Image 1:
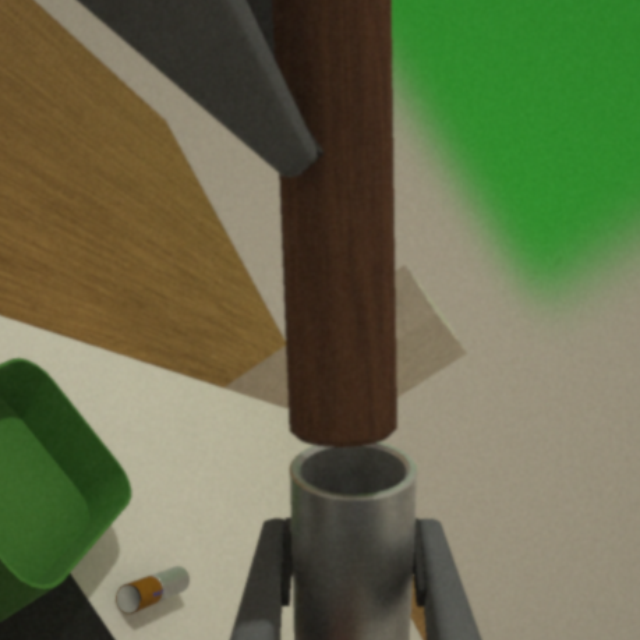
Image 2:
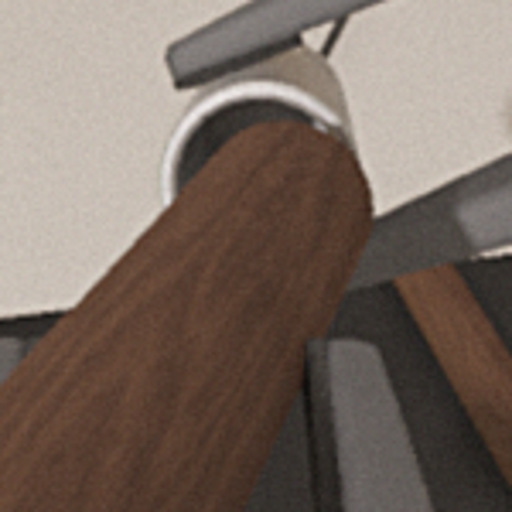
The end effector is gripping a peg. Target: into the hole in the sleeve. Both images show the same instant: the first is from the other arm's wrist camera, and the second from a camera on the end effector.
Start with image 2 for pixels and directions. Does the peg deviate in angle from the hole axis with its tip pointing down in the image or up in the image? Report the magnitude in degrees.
up, 5°

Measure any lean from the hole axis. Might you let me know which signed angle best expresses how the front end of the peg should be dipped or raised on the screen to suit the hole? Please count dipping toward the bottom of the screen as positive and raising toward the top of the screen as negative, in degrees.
+5°
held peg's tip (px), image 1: (343, 435)
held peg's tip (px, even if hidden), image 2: (289, 202)
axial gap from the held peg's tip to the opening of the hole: 7.6 mm
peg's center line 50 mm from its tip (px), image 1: (335, 140)

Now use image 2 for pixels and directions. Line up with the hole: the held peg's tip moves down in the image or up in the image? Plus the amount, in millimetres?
up, 0.7 mm

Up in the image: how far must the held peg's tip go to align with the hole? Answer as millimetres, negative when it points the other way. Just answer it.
0.7
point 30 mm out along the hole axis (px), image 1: (354, 307)

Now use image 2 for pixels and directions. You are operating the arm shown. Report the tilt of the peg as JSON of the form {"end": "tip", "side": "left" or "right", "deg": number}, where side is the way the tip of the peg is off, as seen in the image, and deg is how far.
{"end": "tip", "side": "right", "deg": 10}

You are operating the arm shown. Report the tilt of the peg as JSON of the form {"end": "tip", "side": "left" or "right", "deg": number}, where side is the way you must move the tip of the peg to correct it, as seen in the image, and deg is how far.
{"end": "tip", "side": "left", "deg": 10}
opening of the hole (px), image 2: (260, 184)
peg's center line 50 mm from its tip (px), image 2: (180, 363)
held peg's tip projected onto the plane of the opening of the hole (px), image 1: (343, 473)
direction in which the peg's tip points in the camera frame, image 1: [0.03, 0.99, 0.16]
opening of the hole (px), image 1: (353, 465)
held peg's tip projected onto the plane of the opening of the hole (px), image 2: (289, 191)
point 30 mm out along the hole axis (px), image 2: (253, 235)
